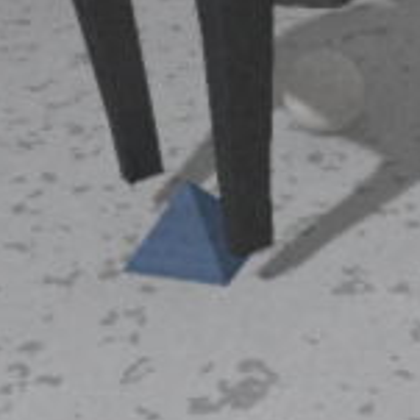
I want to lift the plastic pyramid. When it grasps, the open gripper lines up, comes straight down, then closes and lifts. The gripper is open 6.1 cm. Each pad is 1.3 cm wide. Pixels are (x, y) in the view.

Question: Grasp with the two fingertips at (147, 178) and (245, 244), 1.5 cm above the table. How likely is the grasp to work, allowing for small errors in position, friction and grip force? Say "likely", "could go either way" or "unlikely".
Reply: unlikely
